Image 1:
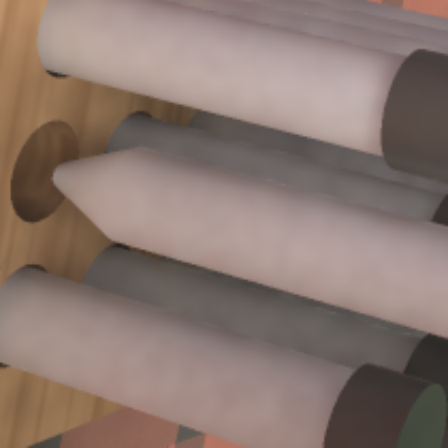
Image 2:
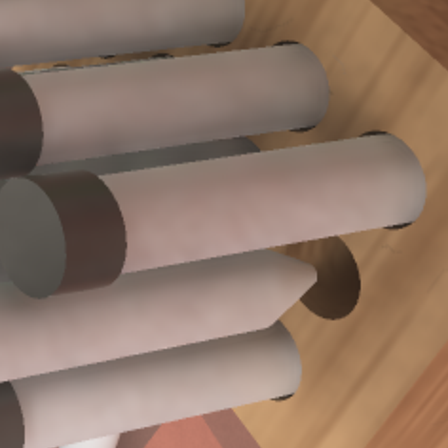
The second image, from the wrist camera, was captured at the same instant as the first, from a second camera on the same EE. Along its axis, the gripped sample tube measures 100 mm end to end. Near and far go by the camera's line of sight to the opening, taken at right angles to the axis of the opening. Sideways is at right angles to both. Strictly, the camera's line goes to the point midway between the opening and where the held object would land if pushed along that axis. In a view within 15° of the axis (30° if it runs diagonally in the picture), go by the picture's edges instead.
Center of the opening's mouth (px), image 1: [45, 171]
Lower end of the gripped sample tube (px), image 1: [60, 174]
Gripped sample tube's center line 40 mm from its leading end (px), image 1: [345, 253]
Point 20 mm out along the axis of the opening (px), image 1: [180, 210]
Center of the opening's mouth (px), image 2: [321, 272]
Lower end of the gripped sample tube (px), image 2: [308, 273]
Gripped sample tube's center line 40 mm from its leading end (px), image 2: [66, 319]
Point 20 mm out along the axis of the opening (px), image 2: [206, 294]
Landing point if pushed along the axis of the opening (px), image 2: [320, 271]
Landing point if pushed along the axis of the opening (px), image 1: [46, 170]

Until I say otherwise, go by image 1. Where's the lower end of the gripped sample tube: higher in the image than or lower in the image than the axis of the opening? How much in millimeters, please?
Higher, 0.1 mm

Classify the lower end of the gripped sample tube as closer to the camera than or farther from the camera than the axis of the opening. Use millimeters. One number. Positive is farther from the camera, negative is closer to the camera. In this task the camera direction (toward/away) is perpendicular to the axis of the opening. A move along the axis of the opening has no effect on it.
0.2

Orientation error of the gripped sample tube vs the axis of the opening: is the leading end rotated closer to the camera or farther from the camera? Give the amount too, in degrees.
Closer, 0.1°
